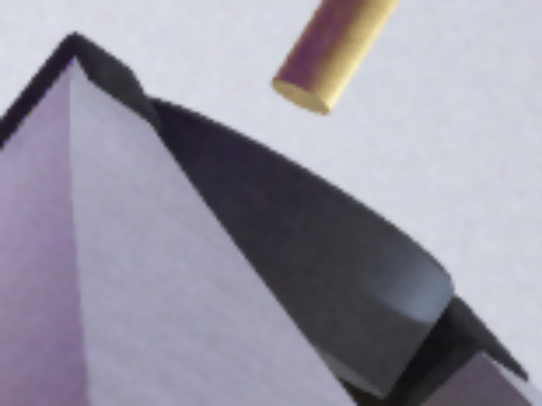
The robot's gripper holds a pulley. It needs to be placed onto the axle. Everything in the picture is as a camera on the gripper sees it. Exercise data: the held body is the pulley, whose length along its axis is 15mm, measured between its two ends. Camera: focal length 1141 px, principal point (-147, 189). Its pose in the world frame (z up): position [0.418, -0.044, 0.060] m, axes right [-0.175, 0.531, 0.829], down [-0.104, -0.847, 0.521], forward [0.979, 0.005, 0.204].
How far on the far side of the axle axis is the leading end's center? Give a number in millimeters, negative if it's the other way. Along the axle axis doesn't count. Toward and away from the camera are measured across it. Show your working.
Leading end at (278, 189), axle at (300, 97)
Gap along the axis ≈ 11.1 mm
Pushed straight on, it lands at (324, 114)
Its miss has a component of 3.4 px away from the camera
Scale that way ≈ 2.13 px/mm
Offset = 3.4 / 2.13 = 1.6 mm
Answer: 1.6
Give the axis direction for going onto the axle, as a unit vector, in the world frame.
[0.00, 1.00, 0.00]
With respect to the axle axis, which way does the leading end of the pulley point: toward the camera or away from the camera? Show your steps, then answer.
If it were straight, the pulley would be seen about 79° from end-on
It's seen about 81° from end-on
Its rear end leans 81 - 79 = 2° away from the camera, so its leading end points toward the camera
Answer: Toward
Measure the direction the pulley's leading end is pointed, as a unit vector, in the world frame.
[-0.05, 1.00, 0.00]
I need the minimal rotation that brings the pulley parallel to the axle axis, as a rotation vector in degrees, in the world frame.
[0, 0, -3]
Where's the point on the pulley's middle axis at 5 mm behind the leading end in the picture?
(256, 222)
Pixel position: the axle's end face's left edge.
(270, 82)
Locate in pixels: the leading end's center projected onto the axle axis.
(253, 172)
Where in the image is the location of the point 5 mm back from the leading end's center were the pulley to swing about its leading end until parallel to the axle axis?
(257, 222)
